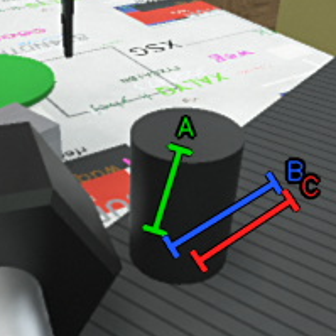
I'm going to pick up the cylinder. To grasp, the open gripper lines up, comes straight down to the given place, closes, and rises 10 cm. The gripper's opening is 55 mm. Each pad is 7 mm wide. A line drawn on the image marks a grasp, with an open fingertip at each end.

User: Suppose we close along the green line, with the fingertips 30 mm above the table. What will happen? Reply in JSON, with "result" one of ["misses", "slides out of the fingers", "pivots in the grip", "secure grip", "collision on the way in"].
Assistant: {"result": "secure grip"}
